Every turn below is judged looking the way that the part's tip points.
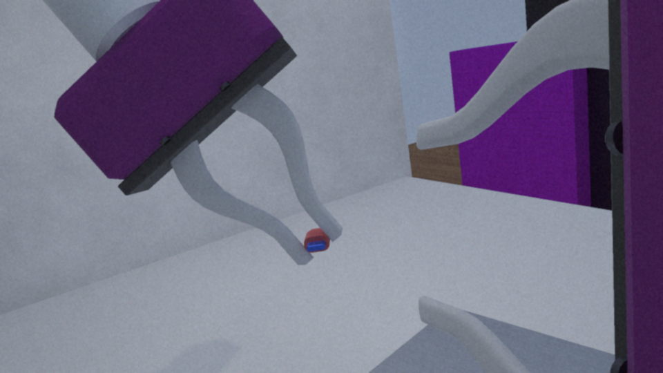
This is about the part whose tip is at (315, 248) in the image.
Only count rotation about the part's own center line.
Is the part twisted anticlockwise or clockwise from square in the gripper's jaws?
anticlockwise
